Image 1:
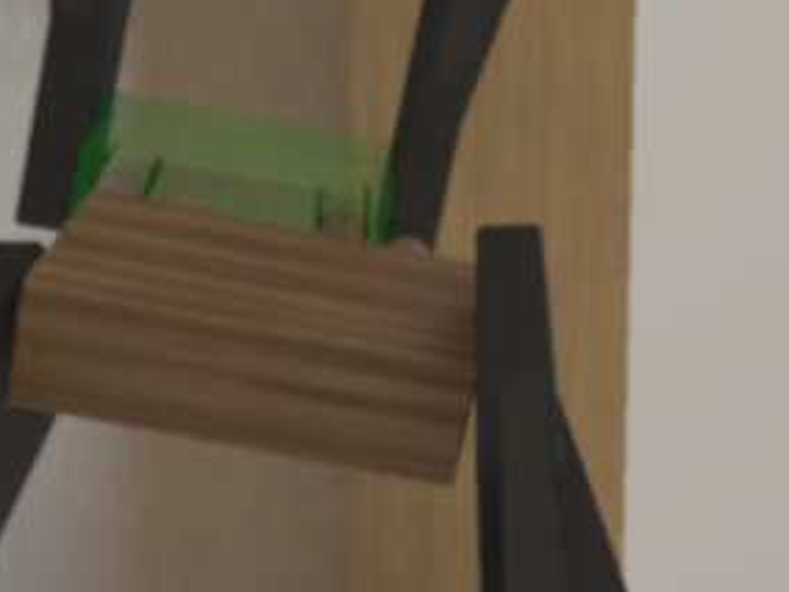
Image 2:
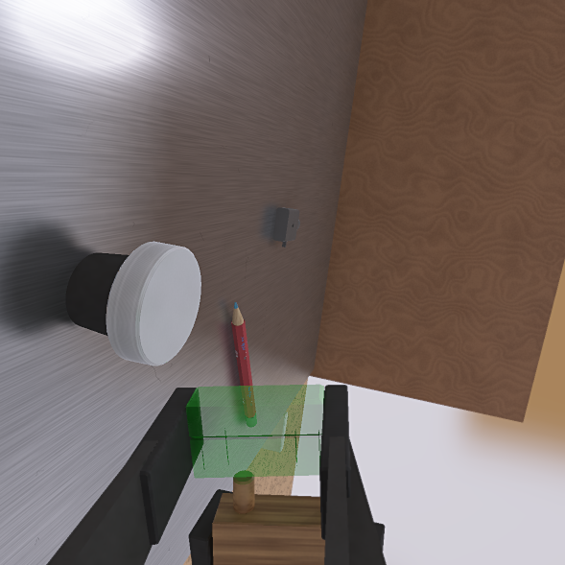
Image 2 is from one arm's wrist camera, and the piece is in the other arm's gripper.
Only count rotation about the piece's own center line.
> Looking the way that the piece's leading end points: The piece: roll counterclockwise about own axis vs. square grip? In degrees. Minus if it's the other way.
-14

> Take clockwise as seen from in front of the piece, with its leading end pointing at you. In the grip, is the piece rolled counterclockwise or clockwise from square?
Counterclockwise

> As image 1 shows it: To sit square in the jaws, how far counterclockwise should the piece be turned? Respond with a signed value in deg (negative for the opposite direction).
14

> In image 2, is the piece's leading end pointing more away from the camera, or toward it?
Toward
